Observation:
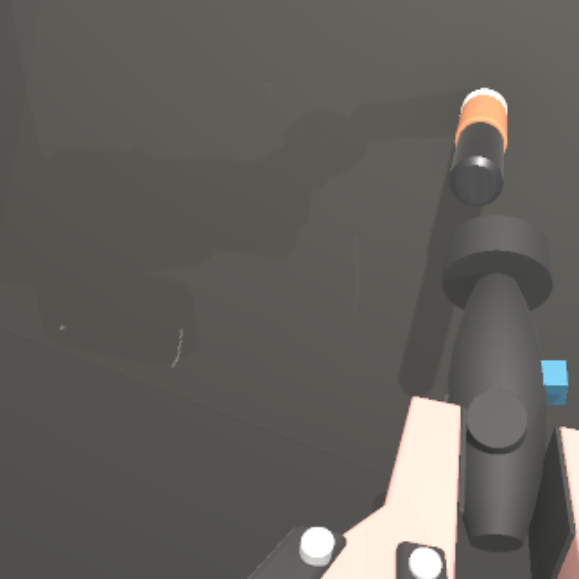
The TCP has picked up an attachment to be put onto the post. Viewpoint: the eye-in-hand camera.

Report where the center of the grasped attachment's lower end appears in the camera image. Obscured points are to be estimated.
(497, 250)
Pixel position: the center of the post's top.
(475, 184)
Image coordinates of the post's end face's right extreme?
(496, 186)
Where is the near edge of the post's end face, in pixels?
(477, 165)
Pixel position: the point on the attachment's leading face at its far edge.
(493, 281)
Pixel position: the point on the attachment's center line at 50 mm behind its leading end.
(496, 445)
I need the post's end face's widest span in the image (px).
42 px
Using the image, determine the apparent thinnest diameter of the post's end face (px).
38 px
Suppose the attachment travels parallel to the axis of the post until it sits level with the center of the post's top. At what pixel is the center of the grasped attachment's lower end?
(498, 196)
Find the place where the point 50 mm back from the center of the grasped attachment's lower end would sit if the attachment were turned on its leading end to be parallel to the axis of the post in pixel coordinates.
(493, 379)
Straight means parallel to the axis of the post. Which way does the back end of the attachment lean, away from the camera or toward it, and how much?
Away from the camera, 22.1 degrees.
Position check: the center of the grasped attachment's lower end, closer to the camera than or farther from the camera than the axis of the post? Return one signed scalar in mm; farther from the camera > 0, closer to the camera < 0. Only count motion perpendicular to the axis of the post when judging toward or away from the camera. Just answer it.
+3.3
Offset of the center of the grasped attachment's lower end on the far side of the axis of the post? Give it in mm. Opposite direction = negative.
+3.3
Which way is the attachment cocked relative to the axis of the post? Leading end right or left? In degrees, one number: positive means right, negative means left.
-2.2
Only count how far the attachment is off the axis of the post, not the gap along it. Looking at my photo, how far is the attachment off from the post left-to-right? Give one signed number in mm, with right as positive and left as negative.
+7.2 mm
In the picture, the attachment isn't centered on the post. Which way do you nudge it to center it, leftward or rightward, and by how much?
Leftward, 7.2 mm
